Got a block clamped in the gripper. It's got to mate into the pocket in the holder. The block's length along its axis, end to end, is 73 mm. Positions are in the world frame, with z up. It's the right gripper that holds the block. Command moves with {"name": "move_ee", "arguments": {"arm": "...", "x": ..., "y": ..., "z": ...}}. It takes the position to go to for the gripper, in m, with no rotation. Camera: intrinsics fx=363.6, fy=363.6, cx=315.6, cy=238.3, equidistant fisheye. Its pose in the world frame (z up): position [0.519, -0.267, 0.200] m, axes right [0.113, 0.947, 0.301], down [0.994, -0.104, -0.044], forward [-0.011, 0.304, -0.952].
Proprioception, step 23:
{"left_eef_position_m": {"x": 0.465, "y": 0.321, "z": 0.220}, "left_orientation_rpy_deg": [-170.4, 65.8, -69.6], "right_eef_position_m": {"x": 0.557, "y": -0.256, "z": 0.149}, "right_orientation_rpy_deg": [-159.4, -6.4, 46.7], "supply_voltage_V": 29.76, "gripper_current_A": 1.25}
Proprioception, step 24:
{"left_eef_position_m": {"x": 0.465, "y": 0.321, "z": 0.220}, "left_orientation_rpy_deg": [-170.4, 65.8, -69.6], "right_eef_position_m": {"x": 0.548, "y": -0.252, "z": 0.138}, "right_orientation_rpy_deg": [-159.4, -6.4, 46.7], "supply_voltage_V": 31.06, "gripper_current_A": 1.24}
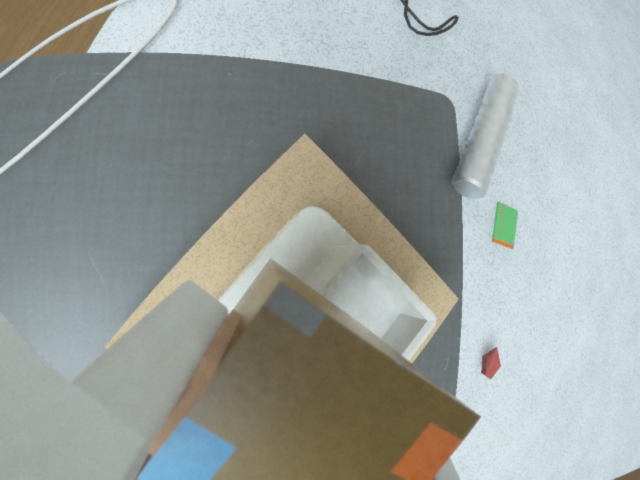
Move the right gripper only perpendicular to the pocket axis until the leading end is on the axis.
{"name": "move_ee", "arguments": {"arm": "right", "x": 0.554, "y": -0.217, "z": 0.138}}
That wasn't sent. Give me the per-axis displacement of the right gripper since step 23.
{"x": -0.009, "y": 0.004, "z": -0.011}
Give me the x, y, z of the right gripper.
{"x": 0.548, "y": -0.252, "z": 0.138}
